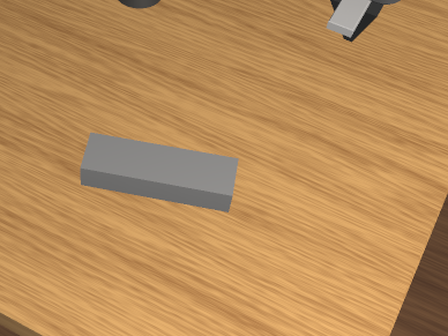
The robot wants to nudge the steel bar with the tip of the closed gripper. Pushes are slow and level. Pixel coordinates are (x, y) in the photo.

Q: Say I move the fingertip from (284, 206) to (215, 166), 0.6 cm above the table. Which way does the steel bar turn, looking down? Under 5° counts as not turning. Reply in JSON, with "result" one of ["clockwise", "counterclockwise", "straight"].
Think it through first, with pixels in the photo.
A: In the photo, it goes mostly left.
The center of mass is at (158, 171). Projected to the push's height, it's at (158, 176).
The push's line passes above the center of mass.
Pushing left, above the center of mass, turns it counterclockwise.
Answer: {"result": "counterclockwise"}
